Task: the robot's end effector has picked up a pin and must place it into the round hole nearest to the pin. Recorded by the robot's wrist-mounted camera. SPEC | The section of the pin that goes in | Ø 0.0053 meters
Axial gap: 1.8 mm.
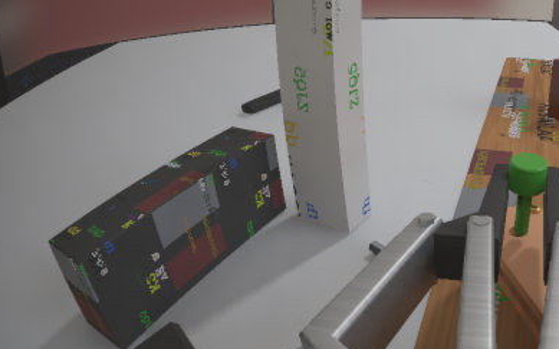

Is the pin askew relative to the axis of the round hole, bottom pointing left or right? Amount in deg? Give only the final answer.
Left, 1 deg
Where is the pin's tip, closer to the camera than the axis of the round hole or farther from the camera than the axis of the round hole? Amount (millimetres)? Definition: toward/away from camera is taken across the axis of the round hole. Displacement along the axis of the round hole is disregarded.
Closer, 5.3 mm
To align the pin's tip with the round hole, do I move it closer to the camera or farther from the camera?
Farther
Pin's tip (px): (520, 234)
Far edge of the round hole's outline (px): (518, 225)
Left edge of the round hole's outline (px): (508, 229)
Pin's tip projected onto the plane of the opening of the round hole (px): (520, 238)
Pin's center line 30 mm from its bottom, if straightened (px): (526, 161)
